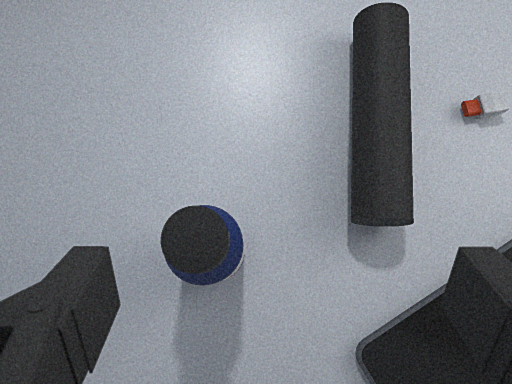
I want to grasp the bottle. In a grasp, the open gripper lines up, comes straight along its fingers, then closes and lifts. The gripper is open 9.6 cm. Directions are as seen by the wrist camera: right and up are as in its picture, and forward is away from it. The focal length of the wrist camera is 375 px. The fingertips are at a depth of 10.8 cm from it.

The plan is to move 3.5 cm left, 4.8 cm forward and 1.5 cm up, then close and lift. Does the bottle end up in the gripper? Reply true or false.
true

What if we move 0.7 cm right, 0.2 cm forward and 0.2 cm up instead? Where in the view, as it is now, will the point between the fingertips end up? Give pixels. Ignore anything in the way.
[307, 267]

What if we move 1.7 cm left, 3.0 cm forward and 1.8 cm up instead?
[232, 209]

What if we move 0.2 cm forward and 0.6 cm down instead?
[282, 295]

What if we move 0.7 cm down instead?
[283, 301]

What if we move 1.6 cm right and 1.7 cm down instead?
[338, 335]

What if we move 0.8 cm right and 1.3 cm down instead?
[311, 321]

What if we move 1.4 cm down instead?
[283, 324]
